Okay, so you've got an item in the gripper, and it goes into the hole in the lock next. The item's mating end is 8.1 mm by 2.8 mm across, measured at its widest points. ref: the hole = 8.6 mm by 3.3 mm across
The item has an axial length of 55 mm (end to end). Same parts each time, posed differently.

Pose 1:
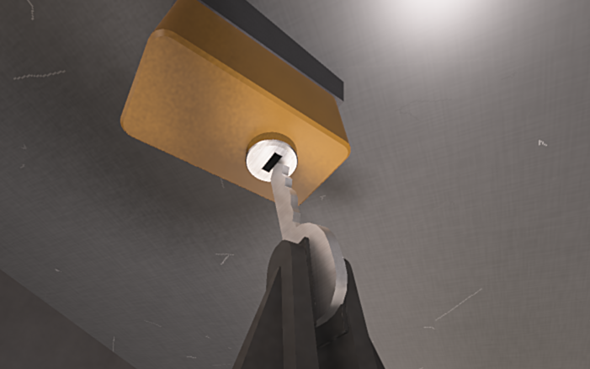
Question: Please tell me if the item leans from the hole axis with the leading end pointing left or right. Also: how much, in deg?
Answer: 8 degrees left
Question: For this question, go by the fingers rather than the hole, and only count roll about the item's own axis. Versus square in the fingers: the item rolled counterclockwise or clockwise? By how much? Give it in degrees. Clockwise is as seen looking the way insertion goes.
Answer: 6 degrees clockwise
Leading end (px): [278, 166]
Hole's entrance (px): [271, 162]
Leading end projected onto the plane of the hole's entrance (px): [278, 165]

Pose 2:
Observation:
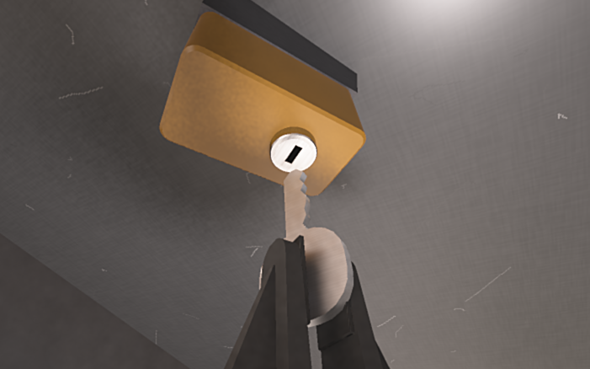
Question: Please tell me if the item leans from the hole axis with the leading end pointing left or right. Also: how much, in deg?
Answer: 0 degrees
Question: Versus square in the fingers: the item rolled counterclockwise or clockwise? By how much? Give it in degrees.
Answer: 28 degrees clockwise
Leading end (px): [295, 172]
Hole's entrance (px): [293, 154]
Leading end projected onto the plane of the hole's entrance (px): [293, 154]
